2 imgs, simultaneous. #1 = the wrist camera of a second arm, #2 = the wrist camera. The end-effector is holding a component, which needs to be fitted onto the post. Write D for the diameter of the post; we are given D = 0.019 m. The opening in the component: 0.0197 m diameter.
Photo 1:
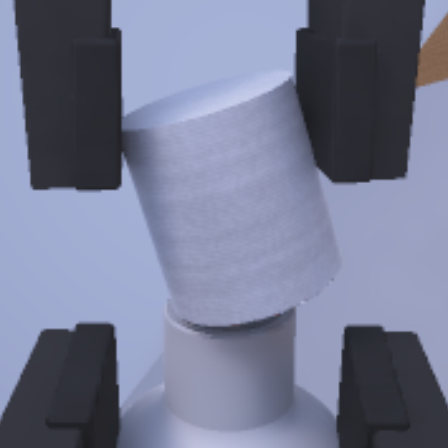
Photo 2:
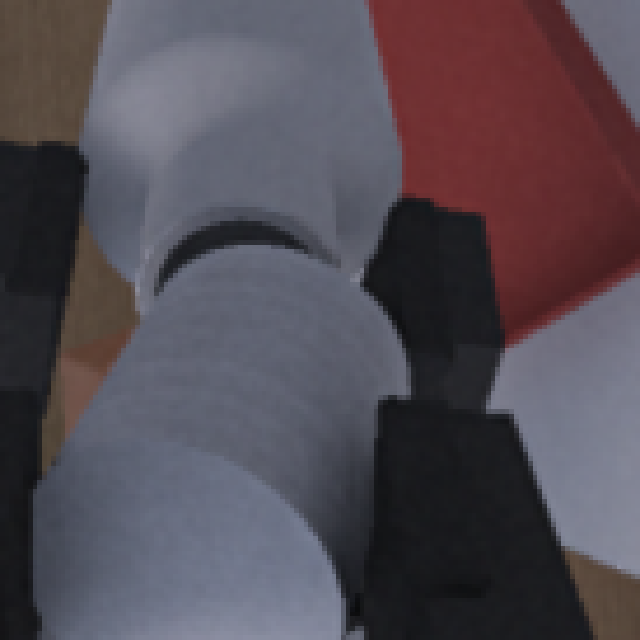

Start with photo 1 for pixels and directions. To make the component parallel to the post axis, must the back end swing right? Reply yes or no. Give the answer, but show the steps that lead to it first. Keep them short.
Leading end at (257, 279)
20 mm back along its center line: (216, 144)
If it were straight, that would be at (260, 137)
The difference has a component of 43.1 px left
At about 7.45 px/mm, that's 43.1 / 7.45 = 5.8 mm
Its back end leans asin(5.8 / 20) = 17° that way, so its leading end points right
Answer: Yes

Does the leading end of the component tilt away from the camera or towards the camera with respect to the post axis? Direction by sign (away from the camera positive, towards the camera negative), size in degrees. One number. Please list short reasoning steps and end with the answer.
If it were straight, the component would be seen about 67° from end-on
It's seen about 66° from end-on
Its back end leans 67 - 66 = 1° towards the camera, so its leading end points away from the camera
Answer: 1

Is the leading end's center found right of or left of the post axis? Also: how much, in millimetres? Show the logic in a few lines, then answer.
Leading end at (257, 279), post at (230, 305)
Gap along the axis ≈ 5.3 mm
Pushed straight on, it lands at (256, 315)
Its miss has a component of 27.0 px right
Scale that way ≈ 7.07 px/mm
Offset = 27.0 / 7.07 = 3.8 mm
Answer: 3.8 mm right

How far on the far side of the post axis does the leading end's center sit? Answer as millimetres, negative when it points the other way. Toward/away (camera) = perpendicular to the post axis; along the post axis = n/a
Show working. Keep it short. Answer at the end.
Photo 1: leading end at (257, 279), post at (230, 305)
Photo 2: leading end at (275, 365), post at (239, 294)
Let g be the gap along the axis, d the offset away from photo 1's camera, and s the offset to the right in photo 1
s ≈ 3.8 mm
In photo 1 it looks 3.5 mm out along the axis: 0.91 g + 0.42 d - 0.01 s = 3.5
In photo 2 it looks 6.1 mm out along the axis: 0.57 g - 0.81 d + 0.16 s = 6.1
Solving: g = 5.3 mm, d = -3.1 mm
Answer: -3.1
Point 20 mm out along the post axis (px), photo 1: (231, 170)
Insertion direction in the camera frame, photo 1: [-0.01, 0.99, 0.15]
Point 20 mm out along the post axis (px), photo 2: (240, 446)
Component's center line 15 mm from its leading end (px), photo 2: (225, 478)
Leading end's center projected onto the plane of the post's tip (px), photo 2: (274, 328)
